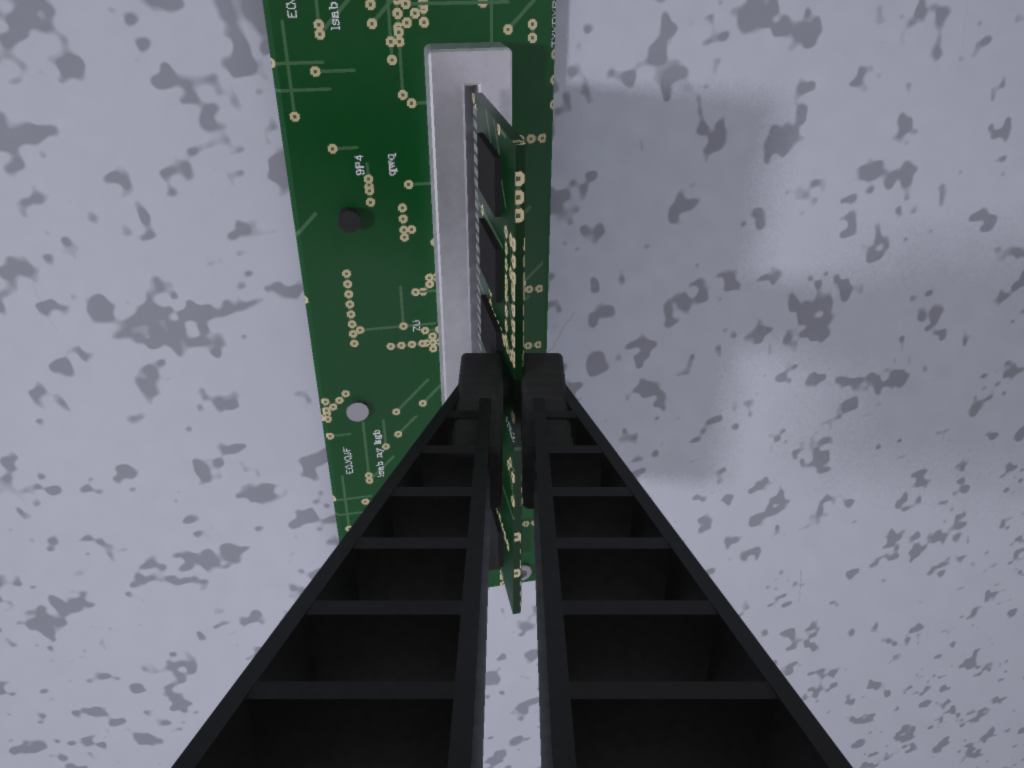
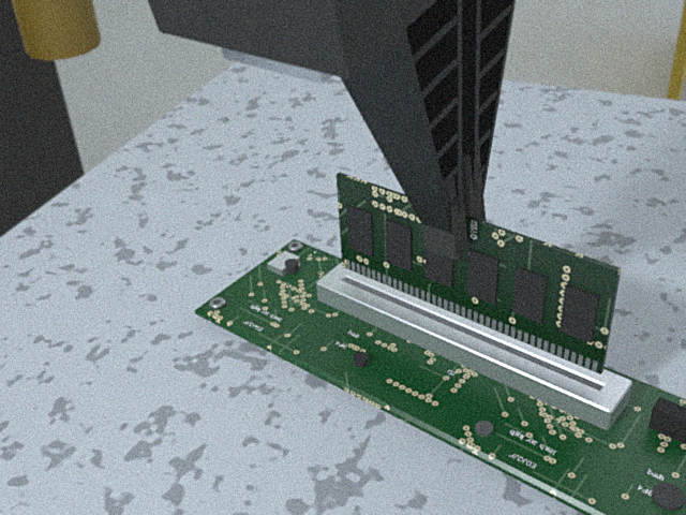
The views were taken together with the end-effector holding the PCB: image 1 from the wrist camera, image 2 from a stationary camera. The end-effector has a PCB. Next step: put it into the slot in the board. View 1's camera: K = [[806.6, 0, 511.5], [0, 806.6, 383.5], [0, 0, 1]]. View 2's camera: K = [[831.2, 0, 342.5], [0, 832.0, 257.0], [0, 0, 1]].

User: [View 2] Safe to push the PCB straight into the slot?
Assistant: Yes. It's lined up and straight, so push it straight in.
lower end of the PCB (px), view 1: (481, 325)
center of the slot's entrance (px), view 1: (476, 316)
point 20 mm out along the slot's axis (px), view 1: (495, 364)
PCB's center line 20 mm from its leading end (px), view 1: (501, 375)
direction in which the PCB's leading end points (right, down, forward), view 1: [-0.20, -0.50, 0.84]
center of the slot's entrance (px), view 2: (460, 327)
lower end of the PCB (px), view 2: (460, 314)
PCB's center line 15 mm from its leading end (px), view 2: (462, 273)
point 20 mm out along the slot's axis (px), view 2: (462, 272)
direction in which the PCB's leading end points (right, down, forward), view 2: [0.05, 0.82, 0.58]
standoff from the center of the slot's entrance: 4.5 mm
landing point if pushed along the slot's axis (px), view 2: (460, 326)
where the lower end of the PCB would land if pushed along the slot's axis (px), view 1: (477, 315)
